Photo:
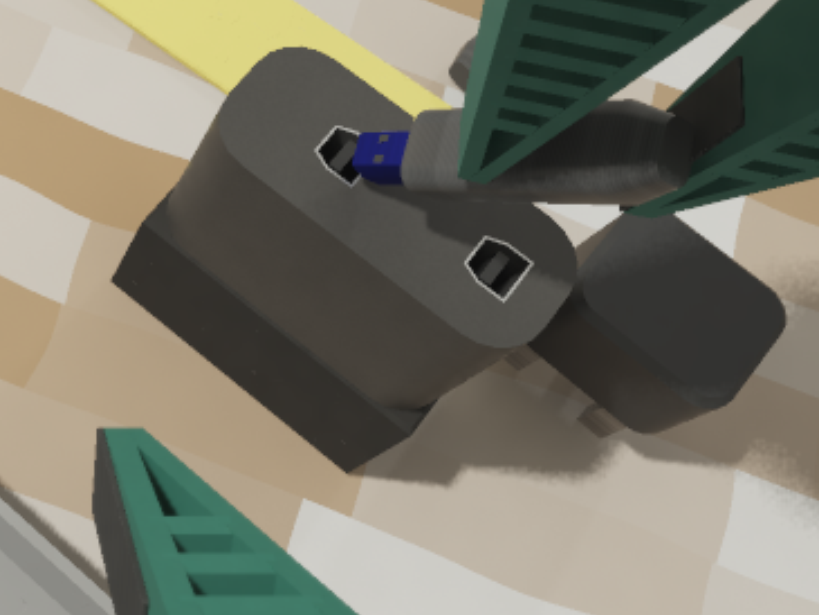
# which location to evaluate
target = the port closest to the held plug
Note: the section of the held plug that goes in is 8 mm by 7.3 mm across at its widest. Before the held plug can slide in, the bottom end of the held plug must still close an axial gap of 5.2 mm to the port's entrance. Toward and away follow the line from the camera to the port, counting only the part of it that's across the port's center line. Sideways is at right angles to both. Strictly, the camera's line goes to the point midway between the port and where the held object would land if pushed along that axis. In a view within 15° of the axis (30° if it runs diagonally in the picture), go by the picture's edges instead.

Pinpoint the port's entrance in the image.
x=346, y=153
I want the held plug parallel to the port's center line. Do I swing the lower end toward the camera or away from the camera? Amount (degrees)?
0°
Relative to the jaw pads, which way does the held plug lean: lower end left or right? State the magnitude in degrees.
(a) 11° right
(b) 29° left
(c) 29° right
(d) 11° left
b
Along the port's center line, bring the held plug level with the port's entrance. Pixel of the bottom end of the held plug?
x=358, y=169
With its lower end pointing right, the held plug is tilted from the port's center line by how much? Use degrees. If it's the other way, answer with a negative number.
-34
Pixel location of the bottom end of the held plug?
x=369, y=156
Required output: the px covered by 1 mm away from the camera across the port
5.0
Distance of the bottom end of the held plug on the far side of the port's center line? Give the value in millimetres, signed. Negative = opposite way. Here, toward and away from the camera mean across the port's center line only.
-1.0
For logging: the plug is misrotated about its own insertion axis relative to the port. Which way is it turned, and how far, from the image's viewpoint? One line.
counterclockwise 30 degrees
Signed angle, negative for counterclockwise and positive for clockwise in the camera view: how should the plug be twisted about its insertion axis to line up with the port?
30°
